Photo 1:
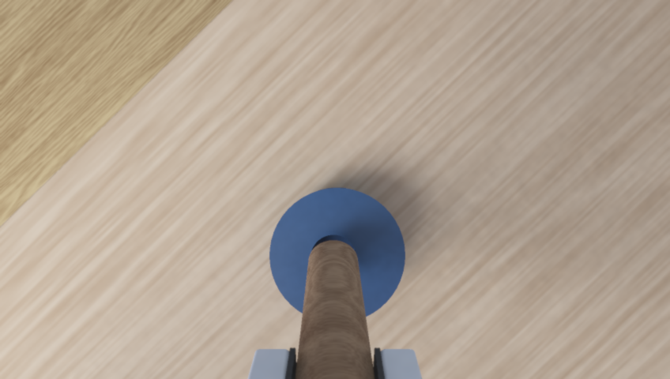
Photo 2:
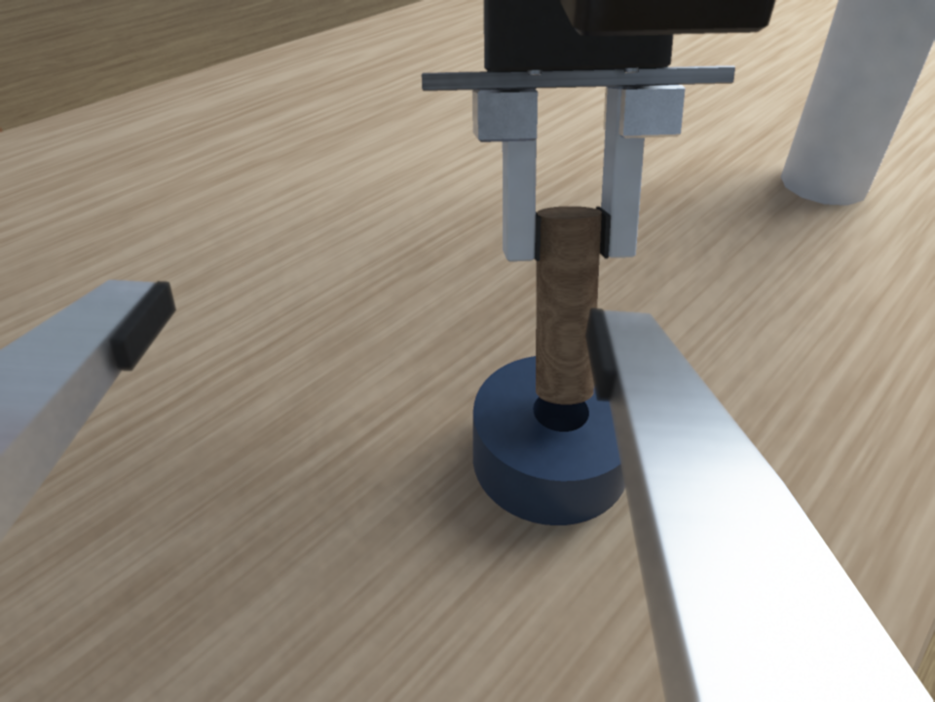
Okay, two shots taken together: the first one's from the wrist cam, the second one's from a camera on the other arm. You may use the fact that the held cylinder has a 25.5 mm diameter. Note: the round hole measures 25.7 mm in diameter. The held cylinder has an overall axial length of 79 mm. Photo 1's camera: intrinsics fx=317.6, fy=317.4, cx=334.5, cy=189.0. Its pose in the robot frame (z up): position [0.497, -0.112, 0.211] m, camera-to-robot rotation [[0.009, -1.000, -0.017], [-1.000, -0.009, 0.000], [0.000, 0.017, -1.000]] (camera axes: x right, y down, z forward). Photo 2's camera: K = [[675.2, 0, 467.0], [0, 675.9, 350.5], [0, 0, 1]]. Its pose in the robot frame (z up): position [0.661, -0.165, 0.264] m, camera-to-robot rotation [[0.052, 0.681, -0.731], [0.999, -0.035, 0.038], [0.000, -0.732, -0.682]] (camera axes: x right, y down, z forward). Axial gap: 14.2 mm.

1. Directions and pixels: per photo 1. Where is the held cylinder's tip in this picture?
(333, 261)
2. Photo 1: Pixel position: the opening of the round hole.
(333, 257)
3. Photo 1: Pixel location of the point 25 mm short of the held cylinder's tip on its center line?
(333, 294)
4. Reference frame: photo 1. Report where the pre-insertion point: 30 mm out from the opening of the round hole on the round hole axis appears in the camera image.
(333, 272)
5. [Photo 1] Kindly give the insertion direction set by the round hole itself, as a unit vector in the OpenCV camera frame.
[0.00, -0.02, 1.00]
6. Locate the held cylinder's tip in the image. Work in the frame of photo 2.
(564, 390)
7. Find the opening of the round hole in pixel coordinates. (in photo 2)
(561, 410)
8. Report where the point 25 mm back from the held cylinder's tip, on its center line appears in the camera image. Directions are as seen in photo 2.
(565, 338)
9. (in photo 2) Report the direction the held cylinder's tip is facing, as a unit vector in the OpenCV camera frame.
[0.03, 0.92, 0.39]
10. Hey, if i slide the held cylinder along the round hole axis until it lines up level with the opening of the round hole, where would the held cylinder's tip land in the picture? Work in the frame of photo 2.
(561, 412)
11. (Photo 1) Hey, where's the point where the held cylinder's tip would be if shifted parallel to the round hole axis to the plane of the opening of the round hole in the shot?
(333, 255)
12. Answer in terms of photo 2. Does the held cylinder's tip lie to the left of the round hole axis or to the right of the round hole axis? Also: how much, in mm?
right, 0.3 mm
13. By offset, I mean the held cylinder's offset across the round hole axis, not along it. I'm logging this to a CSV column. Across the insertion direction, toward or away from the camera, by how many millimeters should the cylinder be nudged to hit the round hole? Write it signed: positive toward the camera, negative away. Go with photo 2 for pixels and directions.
-1.0
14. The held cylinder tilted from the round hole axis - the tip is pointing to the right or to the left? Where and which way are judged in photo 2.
right
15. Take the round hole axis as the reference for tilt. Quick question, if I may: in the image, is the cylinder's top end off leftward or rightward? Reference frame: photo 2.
It is off 6° leftward.
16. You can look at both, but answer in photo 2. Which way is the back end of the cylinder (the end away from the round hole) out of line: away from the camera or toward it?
Away from the camera
